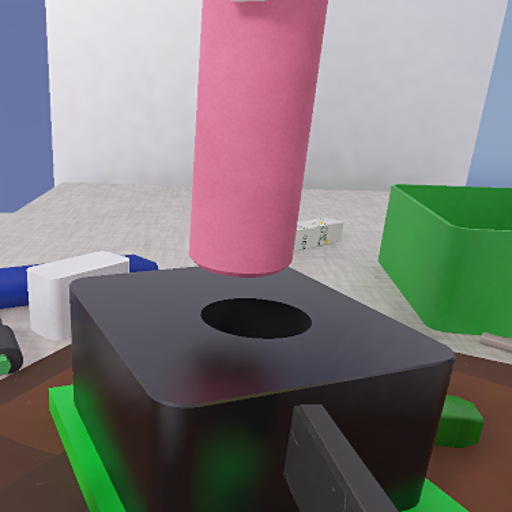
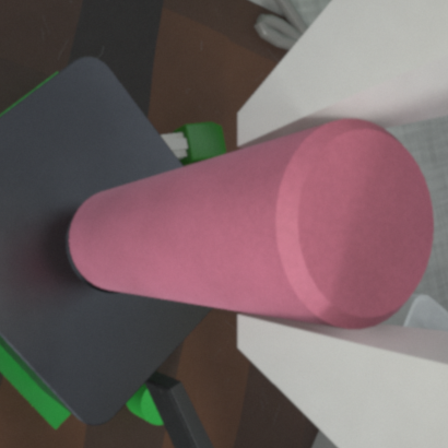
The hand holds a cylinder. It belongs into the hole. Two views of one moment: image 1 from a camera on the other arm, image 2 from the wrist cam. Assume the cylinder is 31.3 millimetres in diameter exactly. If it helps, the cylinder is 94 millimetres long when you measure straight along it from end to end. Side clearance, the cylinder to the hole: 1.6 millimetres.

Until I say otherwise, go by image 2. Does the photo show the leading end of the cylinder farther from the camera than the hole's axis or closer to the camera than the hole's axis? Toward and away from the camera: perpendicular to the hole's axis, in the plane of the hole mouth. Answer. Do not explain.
Closer
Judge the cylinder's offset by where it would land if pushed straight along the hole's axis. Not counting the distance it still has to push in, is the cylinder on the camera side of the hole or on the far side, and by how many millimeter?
On the camera side, 6.4 mm.
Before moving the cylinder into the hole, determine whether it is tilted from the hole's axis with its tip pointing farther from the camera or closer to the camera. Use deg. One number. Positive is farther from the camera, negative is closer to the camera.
-1
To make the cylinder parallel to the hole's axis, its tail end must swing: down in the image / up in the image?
Up
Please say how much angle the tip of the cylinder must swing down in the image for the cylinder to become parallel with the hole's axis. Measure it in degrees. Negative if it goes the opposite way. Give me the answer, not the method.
3
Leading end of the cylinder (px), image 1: (239, 261)
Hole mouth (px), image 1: (255, 316)
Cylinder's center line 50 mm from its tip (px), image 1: (256, 84)
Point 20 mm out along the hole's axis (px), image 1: (261, 255)
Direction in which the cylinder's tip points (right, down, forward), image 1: [-0.01, 0.89, 0.45]
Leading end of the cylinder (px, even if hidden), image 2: (114, 240)
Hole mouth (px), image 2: (113, 243)
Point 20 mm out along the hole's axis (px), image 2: (137, 239)
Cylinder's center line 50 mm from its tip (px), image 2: (202, 234)
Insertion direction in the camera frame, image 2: [-0.38, 0.05, 0.92]
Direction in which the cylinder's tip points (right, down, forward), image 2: [-0.40, 0.00, 0.92]
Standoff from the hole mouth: 17.2 mm
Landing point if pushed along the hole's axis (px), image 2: (96, 244)
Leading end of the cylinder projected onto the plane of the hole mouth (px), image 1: (235, 313)
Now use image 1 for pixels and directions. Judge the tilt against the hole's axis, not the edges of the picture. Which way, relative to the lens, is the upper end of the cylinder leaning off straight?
Toward the lens
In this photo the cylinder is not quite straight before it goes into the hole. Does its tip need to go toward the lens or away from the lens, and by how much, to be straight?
Toward the lens, 3°
